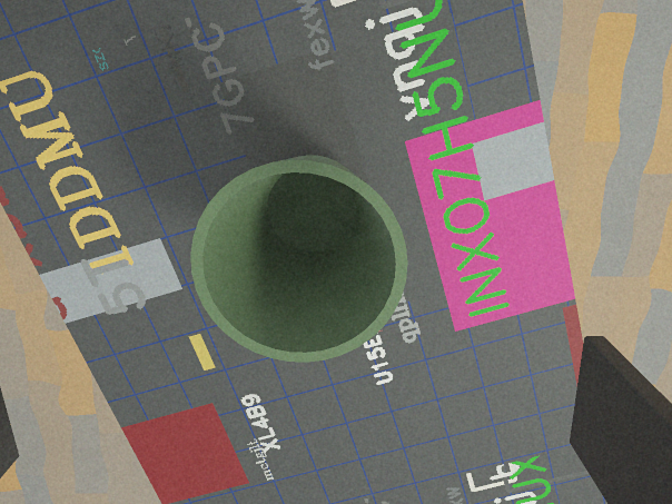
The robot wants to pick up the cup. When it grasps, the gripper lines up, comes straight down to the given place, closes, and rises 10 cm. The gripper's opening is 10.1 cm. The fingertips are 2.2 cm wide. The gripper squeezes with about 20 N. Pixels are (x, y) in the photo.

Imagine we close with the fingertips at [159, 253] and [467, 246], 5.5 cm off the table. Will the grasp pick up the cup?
Yes
